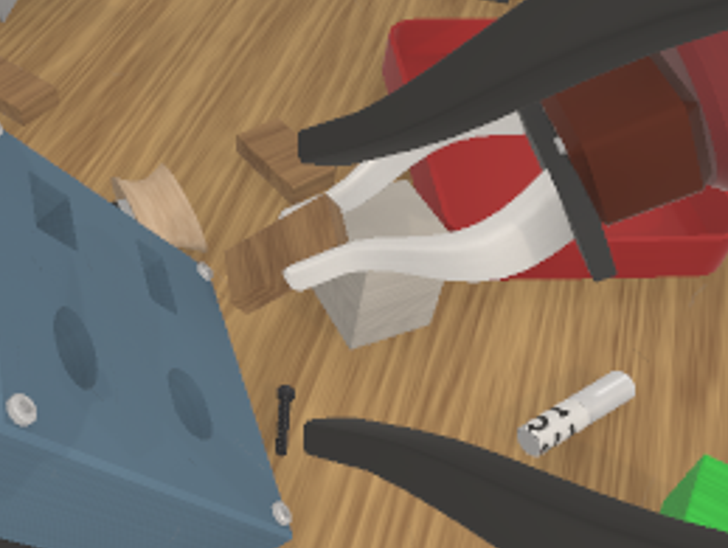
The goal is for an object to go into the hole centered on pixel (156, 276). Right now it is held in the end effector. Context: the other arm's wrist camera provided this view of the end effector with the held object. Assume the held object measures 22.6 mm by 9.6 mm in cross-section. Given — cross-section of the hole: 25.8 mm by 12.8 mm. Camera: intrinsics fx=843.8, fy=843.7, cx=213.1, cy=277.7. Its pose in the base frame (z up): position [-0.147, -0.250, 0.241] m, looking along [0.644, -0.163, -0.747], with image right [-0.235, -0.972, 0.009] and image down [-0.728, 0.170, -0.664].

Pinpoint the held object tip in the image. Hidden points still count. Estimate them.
[235, 282]
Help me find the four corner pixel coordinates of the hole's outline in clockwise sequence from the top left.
[135, 237], [162, 255], [178, 316], [150, 299]
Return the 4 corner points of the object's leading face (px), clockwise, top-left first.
[223, 250], [240, 264], [247, 315], [230, 302]
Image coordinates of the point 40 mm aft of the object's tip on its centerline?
[337, 226]
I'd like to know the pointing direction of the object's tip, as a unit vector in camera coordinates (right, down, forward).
[-0.79, 0.45, 0.43]
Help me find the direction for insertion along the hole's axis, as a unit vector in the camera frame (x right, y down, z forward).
[-0.76, 0.55, 0.34]
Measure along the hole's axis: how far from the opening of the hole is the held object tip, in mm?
8.9 mm
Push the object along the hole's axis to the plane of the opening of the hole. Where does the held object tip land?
[215, 297]
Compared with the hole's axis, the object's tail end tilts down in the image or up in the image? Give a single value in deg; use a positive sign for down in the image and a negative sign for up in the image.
6
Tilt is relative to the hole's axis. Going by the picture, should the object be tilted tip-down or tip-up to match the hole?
tip-down
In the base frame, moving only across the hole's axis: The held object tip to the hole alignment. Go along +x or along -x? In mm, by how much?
-x, 9.1 mm
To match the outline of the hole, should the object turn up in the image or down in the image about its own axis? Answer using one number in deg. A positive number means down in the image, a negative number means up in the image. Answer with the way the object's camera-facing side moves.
4
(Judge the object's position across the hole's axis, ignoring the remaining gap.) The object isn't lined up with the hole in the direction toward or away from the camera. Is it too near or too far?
Too far
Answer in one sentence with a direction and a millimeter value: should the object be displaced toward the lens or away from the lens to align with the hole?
It should be displaced 30.2 mm toward the lens.
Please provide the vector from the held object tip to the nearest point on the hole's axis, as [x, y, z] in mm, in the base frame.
[-9.1, 20.9, 25.8]
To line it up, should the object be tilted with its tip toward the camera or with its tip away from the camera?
Tilt it 6° with its tip toward the camera.
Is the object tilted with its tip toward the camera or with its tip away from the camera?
It's tilted 6° with its tip away from the camera.
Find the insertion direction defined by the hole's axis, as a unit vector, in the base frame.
[0.00, 0.78, -0.63]
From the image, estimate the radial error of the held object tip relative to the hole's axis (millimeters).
34.4 mm
